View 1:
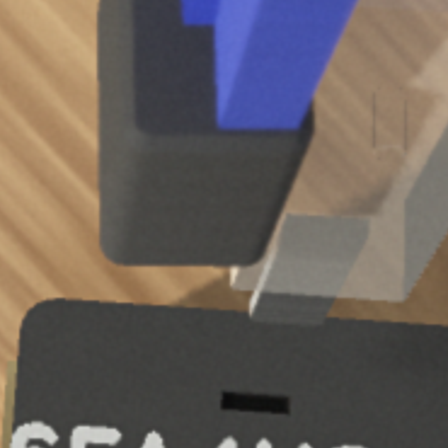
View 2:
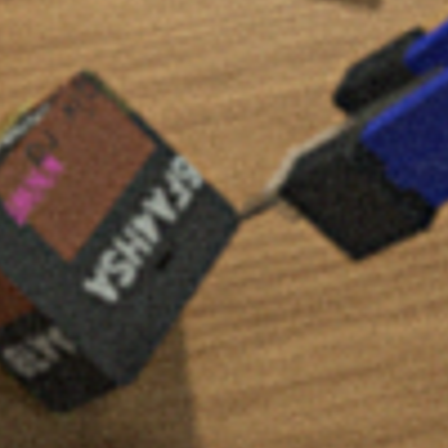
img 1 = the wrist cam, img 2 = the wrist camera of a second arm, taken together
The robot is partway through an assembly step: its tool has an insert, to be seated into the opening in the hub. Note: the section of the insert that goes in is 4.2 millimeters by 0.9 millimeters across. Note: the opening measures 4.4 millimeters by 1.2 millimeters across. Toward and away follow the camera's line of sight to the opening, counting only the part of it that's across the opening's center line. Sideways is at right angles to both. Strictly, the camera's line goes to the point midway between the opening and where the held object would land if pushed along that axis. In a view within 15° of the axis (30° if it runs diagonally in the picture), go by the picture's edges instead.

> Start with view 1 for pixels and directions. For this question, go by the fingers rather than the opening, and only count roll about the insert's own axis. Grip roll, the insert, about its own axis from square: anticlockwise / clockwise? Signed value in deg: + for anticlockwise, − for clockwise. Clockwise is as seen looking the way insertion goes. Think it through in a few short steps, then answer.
Across its tip, its midline runs from (254, 315) to (313, 319)
Square in the fingers, that would run from (254, 317) to (313, 318)
So it's rolled about 4° clockwise
Answer: -4
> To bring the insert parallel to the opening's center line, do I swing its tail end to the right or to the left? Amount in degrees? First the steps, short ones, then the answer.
Tip at (283, 317)
30 mm back along its center line: (383, 104)
If it were straight, that would be at (376, 105)
The difference has a component of 6.8 px to the right
At about 22.75 px/mm, that's 6.8 / 22.75 = 0.3 mm
Its tail end leans asin(0.3 / 30) = 1° that way, so its tip points to the left
Answer: Left, 1°
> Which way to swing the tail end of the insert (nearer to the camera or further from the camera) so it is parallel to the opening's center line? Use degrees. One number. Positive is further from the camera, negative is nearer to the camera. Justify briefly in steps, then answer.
If it were straight, the insert would be seen about 20° from end-on
It's seen about 21° from end-on
Its tail end leans 21 - 20 = 1° further from the camera, so its tip points nearer to the camera
Answer: -1
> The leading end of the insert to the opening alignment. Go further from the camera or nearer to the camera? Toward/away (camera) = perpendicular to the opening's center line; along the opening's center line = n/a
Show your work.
View 1: tip at (283, 317), opening at (255, 402)
View 2: tip at (239, 214), opening at (165, 261)
Let g be the gap along the axis, d the offset away from view 1's camera, and s the offset to the right in view 1
s ≈ -0.5 mm
In view 1 it looks 5.2 mm out along the axis: 0.3 g + 0.95 d + 0.01 s = 5.2
In view 2 it looks 12.2 mm out along the axis: 0.6 g + 0.01 d - 0.8 s = 12.2
Solving: g = 19.7 mm, d = -0.7 mm
Answer: Further
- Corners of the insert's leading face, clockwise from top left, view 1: (254, 309), (314, 313), (313, 326), (253, 321)
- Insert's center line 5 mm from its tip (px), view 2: (260, 203)
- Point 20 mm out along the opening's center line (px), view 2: (241, 220)
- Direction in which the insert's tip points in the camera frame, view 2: [-0.42, 0.39, 0.82]
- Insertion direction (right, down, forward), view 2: [-0.42, 0.40, 0.82]
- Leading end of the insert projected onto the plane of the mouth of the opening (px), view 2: (164, 255)
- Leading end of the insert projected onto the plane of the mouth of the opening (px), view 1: (243, 409)
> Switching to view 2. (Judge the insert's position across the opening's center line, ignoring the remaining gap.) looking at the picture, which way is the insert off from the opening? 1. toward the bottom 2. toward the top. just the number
2
